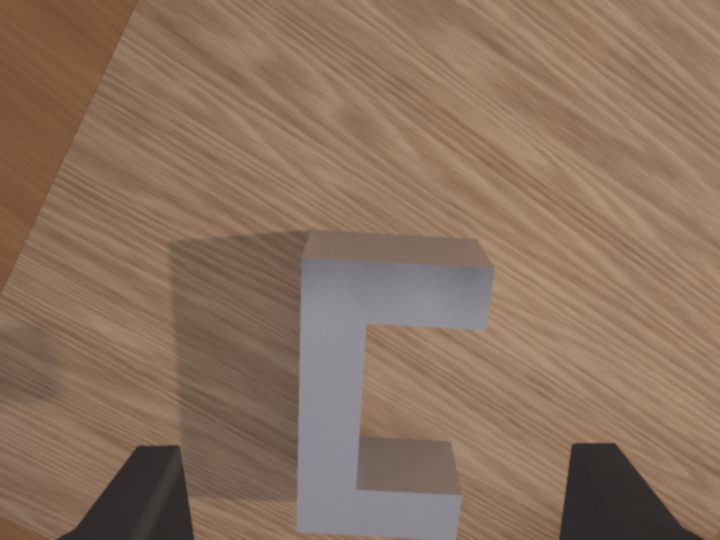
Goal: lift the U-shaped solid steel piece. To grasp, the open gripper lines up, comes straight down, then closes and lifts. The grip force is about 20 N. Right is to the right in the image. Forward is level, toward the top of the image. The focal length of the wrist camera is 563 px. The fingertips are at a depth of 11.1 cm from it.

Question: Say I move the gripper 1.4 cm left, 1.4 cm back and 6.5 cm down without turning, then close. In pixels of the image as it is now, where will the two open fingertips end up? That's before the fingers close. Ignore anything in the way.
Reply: (209, 382) and (445, 380)

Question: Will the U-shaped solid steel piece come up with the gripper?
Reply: Yes.
